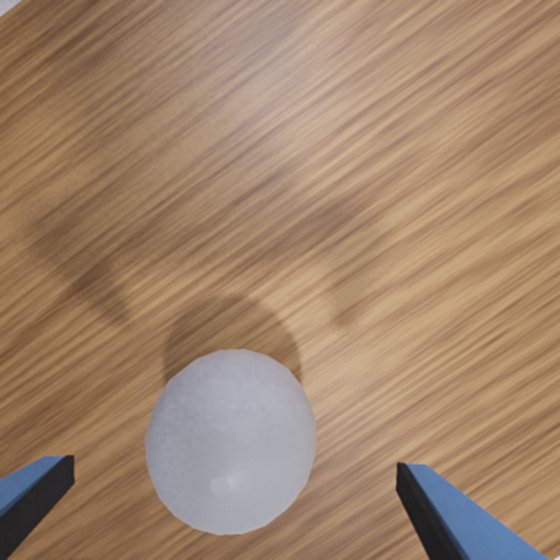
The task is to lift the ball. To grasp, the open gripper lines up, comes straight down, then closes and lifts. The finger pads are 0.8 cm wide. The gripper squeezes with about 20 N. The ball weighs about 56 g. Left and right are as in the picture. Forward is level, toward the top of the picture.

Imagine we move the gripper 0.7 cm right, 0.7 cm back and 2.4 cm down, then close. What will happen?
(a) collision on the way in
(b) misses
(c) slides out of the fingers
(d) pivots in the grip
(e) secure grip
e
